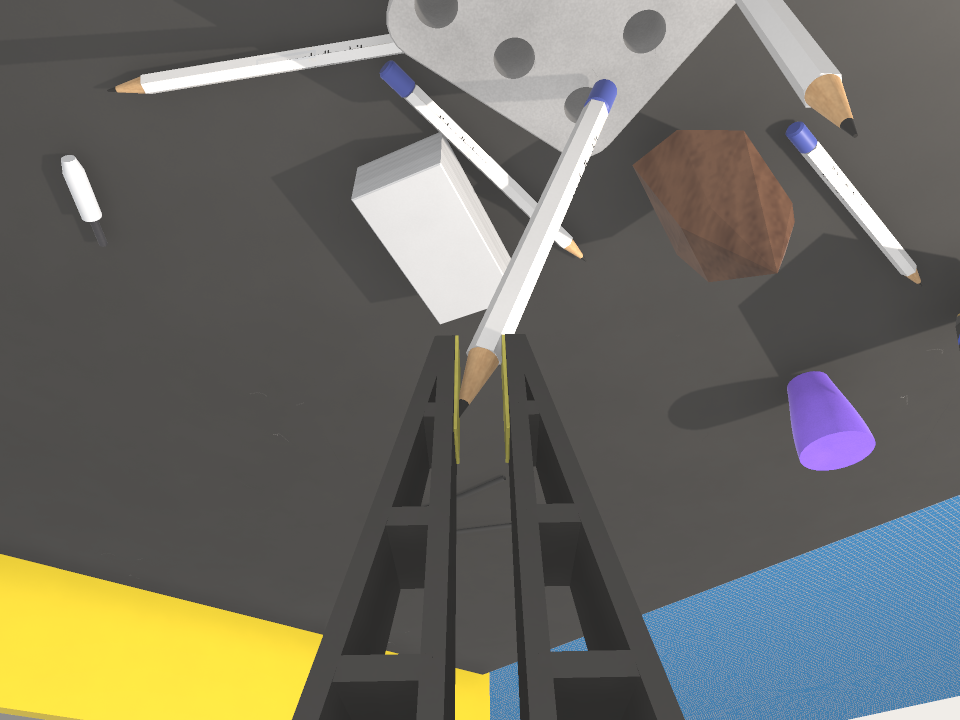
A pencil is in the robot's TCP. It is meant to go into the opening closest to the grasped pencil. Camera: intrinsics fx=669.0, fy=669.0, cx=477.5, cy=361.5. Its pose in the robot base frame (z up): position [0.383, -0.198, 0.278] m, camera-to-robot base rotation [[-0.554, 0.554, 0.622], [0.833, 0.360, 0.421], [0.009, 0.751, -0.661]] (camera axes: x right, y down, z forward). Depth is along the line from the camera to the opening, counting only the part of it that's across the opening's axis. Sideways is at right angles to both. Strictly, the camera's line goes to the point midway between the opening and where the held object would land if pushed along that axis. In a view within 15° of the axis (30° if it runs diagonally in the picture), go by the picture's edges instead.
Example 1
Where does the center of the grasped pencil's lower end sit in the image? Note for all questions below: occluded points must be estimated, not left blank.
(605, 89)
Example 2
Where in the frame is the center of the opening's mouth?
(583, 105)
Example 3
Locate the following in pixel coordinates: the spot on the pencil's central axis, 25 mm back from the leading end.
(587, 128)
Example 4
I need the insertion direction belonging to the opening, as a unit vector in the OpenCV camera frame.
[-0.01, -0.75, 0.66]
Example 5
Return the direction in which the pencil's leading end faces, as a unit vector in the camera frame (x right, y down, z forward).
[0.33, -0.73, 0.60]
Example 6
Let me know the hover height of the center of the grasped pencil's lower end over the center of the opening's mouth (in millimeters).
4.1
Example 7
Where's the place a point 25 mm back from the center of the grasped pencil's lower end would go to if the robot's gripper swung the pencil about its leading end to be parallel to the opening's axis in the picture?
(616, 128)
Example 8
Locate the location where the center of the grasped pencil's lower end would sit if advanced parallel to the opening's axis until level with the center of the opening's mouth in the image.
(603, 84)
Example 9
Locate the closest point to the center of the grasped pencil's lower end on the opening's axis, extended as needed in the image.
(585, 111)
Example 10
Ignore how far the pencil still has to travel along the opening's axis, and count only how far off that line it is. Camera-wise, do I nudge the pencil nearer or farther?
farther
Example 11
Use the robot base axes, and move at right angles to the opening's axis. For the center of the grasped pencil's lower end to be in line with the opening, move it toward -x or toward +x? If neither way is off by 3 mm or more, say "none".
+x
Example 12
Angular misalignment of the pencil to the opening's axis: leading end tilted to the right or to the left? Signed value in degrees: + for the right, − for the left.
19
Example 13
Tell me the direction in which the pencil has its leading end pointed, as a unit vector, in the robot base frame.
[-0.21, 0.27, -0.94]
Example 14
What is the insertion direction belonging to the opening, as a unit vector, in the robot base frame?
[0.00, 0.00, -1.00]
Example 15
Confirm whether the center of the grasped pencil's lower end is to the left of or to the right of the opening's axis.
Right
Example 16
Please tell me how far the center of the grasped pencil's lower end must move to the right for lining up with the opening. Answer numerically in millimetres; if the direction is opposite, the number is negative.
-8.2
